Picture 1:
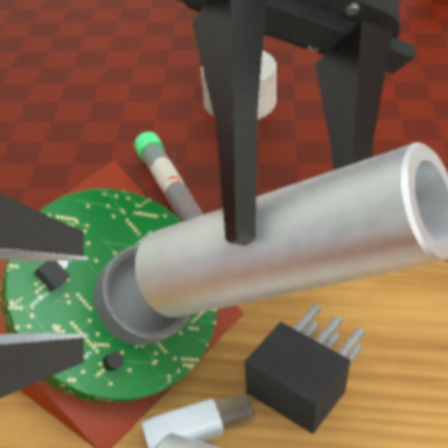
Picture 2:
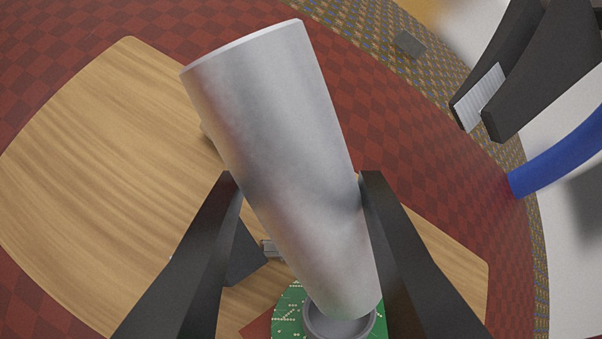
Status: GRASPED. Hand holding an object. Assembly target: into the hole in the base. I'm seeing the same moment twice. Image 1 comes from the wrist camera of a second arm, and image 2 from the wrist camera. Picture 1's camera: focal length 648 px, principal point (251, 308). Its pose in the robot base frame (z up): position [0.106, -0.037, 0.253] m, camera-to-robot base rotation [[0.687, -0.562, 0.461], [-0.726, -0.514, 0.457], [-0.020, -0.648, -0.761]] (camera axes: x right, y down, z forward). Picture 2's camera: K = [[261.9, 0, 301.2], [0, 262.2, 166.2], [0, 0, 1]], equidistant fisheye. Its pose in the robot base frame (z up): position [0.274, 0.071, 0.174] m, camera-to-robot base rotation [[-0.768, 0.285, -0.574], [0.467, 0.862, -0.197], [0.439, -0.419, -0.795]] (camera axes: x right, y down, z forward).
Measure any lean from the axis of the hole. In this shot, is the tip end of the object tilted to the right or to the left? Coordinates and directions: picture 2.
It's tilted to the right.
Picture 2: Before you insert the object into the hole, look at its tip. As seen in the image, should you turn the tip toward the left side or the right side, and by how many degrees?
The left side, 20 degrees
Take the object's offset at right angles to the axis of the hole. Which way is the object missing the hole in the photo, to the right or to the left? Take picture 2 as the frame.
It's missing it to the right.
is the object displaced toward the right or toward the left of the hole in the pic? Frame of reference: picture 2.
toward the right
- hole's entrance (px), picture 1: (150, 290)
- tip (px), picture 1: (169, 273)
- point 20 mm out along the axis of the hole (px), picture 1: (168, 278)
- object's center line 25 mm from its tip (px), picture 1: (215, 261)
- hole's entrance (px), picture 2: (340, 310)
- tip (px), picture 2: (348, 288)
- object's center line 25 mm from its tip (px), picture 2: (334, 258)
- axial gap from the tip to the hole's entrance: 24.5 mm
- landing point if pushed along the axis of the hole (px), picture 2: (342, 310)
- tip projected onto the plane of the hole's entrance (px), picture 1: (148, 289)
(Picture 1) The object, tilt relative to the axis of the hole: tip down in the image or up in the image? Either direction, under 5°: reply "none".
none
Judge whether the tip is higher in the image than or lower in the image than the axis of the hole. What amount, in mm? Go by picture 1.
0.3 mm higher
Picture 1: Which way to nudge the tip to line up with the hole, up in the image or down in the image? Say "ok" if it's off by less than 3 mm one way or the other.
ok
